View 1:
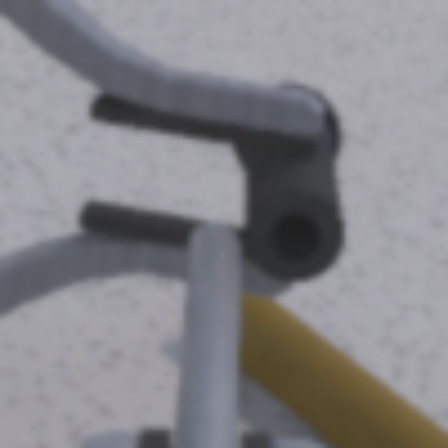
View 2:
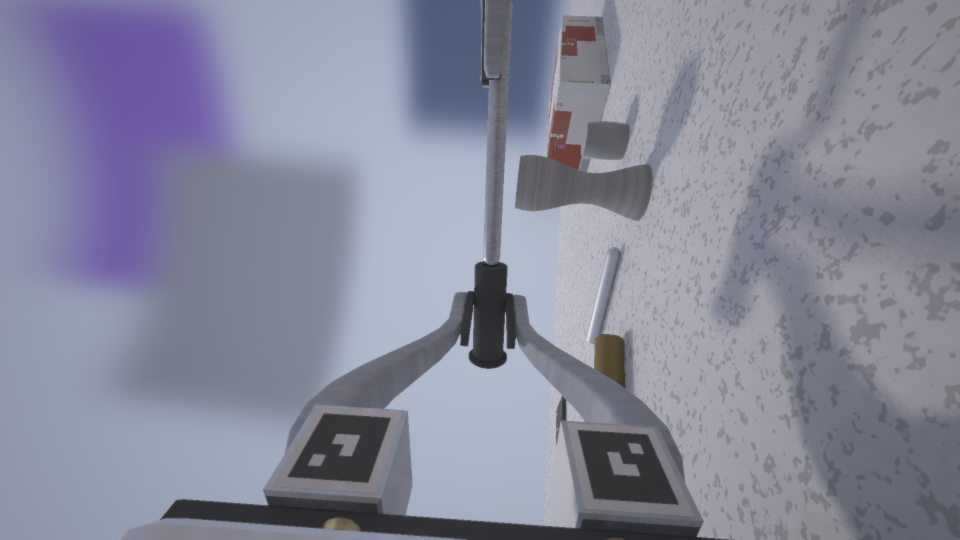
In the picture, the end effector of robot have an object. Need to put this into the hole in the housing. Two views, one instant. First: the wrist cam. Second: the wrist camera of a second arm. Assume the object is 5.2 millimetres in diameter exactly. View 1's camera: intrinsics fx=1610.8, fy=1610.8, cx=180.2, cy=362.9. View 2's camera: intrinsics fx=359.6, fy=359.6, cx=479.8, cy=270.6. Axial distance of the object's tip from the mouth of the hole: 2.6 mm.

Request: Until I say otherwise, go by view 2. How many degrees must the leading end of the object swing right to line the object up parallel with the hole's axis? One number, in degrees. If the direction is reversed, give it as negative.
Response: 0
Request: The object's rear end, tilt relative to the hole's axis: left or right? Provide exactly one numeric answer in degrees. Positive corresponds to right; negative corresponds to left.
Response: 0
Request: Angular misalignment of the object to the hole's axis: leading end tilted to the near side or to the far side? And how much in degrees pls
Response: 0°
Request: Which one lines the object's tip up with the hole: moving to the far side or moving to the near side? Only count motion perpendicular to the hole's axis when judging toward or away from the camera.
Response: far side
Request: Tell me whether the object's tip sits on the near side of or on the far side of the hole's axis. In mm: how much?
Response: near side, 8.7 mm
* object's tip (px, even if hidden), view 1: x=214, y=236
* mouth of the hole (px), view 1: x=294, y=237
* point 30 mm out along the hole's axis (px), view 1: x=304, y=359
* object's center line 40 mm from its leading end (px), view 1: x=207, y=412
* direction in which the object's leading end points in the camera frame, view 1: [0.03, -0.44, 0.90]
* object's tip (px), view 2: x=491, y=264
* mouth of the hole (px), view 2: x=491, y=264
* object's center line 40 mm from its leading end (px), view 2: x=497, y=125
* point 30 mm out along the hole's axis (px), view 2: x=494, y=171
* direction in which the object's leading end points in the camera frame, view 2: [-0.03, 0.95, 0.30]
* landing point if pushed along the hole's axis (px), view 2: x=491, y=272
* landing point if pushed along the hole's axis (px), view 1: x=215, y=227
